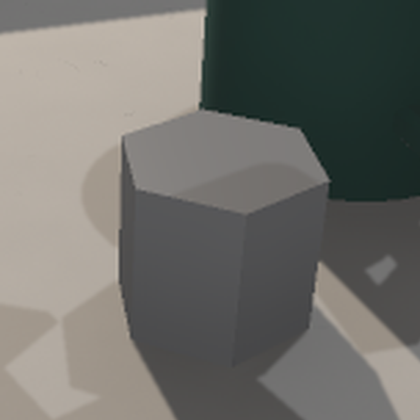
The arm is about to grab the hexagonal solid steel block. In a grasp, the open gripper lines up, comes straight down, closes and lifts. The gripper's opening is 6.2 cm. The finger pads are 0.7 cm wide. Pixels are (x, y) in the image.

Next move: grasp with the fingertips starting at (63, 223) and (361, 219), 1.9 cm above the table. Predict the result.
It's held firmly, and lifts cleanly.
